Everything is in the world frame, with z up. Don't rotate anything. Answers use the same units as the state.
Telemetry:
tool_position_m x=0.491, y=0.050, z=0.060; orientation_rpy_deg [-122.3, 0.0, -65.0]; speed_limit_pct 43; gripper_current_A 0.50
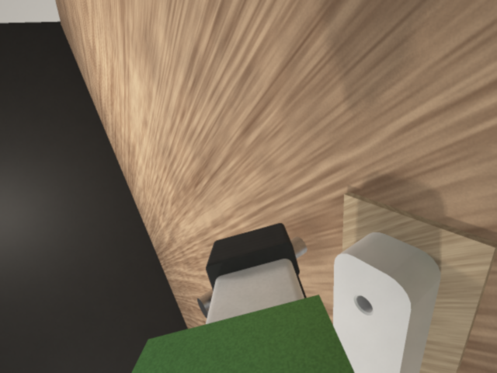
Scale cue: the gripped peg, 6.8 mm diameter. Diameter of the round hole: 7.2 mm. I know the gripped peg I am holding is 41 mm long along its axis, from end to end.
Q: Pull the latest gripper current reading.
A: 0.50 A

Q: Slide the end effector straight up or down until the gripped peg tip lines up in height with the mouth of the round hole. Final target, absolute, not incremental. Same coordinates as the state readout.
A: x=0.491, y=0.050, z=0.043

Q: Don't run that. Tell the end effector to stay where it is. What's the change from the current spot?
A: x=0.000, y=0.000, z=0.000
